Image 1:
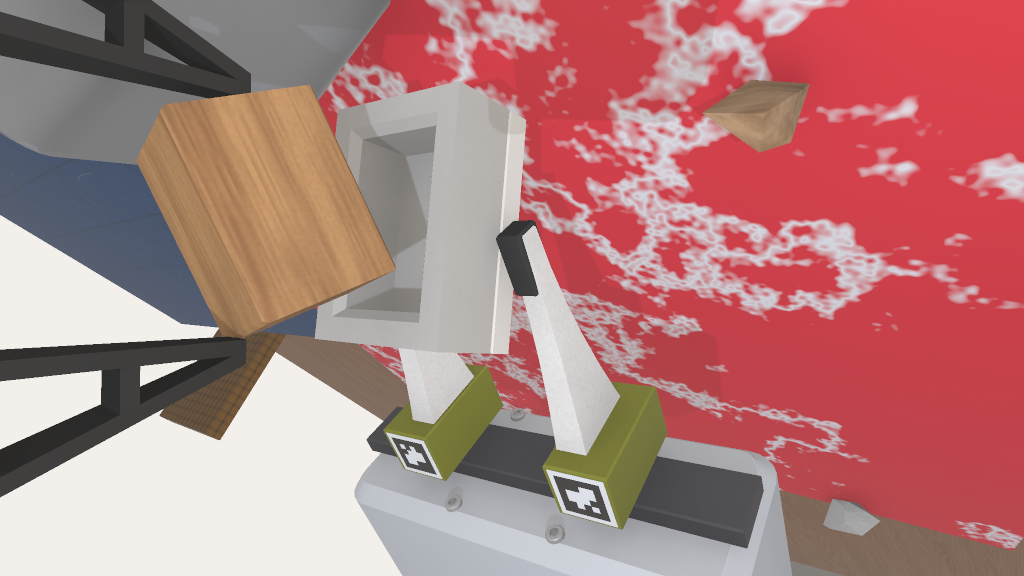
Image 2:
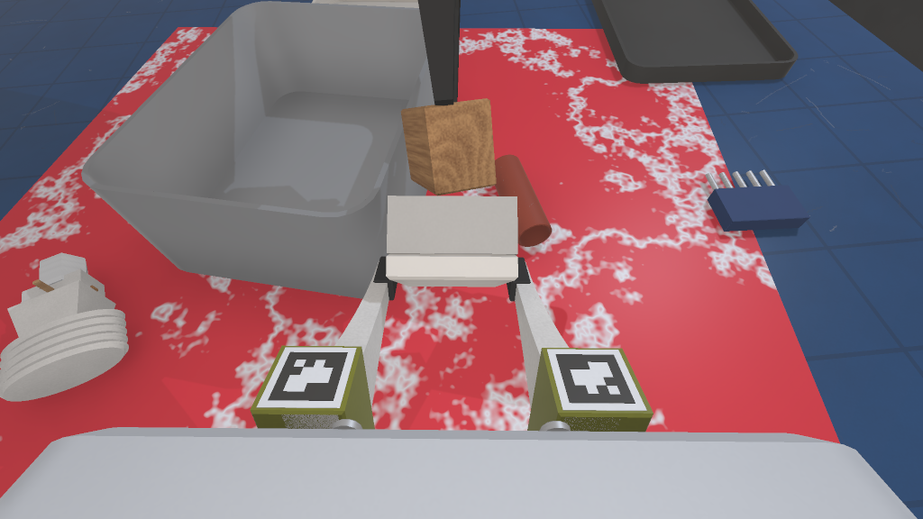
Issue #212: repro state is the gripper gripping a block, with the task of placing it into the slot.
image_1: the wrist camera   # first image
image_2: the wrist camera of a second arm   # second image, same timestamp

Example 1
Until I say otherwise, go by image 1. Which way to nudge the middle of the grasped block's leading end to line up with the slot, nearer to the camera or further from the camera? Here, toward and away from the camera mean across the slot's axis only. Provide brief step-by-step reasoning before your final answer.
Image 1: leading end at [332, 196], slot at [382, 218]
Image 2: leading end at [449, 183], slot at [452, 215]
Let g be the gap along the axis, d the offset away from image 1's camera, and s the offset downward in image 1
s ≈ -1.7 mm
In image 1 it looks 10.2 mm out along the axis: 0.76 g + 0.65 d + 0.01 s = 10.2
In image 2 it looks -1.0 mm across the axis (right is positive): -0.97 d - 0.23 s = -1.0
Solving: g = 12.2 mm, d = 1.4 mm
So: nearer
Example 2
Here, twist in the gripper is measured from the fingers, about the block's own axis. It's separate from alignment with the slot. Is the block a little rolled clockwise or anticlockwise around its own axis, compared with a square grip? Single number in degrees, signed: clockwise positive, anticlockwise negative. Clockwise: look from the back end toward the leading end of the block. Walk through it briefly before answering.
Across its leading end, its midline runs from [293, 113] to [370, 278]
Square in the fingers, that would run from [305, 104] to [357, 280]
So it's rolled about 17° anticlockwise
So: -17
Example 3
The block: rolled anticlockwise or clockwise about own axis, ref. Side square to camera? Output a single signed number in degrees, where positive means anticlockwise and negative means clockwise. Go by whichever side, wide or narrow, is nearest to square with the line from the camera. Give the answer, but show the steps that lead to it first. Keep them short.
Across its leading end, its midline runs from [293, 113] to [370, 278]
Square to the camera, that would run from [301, 106] to [361, 280]
So it's rolled about 12° anticlockwise
So: 12
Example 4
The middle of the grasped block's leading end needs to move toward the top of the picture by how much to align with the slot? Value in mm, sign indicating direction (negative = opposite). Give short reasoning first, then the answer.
Leading end at [332, 196], slot at [382, 218]
Gap along the axis ≈ 12.2 mm
Pushed straight in, it lands at [379, 209]
Its miss has a component of 8.2 px toward the top of the picture
Scale that way ≈ 4.76 px/mm
Offset = 8.2 / 4.76 = 1.7 mm
So: -1.7
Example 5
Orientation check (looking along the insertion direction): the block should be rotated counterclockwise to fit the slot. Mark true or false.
False
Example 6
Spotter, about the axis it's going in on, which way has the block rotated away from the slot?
Counterclockwise
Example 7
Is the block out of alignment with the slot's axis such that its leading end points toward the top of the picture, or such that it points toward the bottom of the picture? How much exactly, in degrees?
up, 28 degrees
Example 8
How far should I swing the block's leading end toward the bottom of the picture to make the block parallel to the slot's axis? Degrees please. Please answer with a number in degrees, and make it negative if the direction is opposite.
28
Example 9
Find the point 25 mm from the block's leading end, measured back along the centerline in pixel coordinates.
[205, 233]
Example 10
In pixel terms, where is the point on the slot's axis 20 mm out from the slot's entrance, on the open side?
[299, 197]
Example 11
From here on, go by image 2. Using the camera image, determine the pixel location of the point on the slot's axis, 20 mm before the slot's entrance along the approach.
[452, 160]
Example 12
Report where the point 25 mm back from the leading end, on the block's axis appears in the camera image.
[441, 109]
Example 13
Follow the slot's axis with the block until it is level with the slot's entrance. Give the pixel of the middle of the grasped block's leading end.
[449, 216]
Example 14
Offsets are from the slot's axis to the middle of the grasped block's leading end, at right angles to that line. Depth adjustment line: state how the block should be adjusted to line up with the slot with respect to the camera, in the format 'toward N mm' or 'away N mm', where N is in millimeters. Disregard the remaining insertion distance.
toward 2.0 mm
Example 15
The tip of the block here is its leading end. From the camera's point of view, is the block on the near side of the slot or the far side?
The far side.
